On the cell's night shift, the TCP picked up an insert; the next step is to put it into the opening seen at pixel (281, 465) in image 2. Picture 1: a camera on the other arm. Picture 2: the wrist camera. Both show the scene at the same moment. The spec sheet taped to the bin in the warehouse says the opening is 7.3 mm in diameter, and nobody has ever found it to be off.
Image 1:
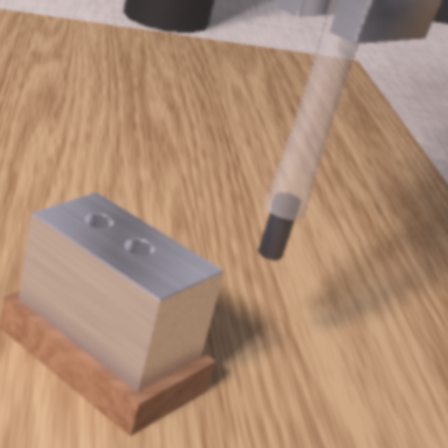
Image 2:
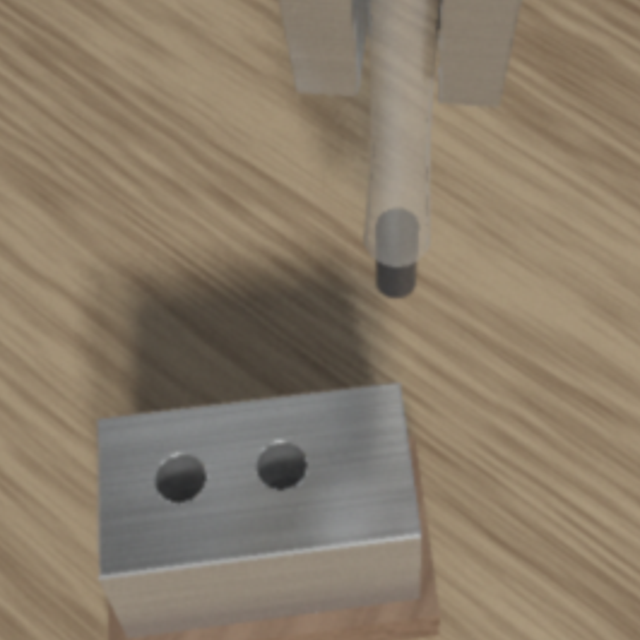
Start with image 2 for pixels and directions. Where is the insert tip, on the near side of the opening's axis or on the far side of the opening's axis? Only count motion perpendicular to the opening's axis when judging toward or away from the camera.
far side

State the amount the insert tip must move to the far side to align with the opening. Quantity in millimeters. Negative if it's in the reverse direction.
-28

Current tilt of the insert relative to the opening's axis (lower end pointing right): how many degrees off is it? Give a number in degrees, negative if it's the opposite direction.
-1
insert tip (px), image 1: [270, 254]
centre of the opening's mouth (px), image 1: [139, 246]
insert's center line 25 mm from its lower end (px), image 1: [298, 167]
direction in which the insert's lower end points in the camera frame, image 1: [-0.13, 0.86, 0.50]
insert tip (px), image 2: [395, 281]
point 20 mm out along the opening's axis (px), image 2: [272, 406]
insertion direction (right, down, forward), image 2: [-0.02, 0.58, 0.81]
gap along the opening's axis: 0 mm
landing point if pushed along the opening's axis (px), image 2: [395, 282]
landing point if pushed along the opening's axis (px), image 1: [269, 254]

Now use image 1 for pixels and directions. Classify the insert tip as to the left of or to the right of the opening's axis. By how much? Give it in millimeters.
right, 31 mm

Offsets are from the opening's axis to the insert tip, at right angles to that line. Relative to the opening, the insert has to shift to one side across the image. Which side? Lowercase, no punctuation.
left

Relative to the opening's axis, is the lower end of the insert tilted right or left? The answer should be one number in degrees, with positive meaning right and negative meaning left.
-1
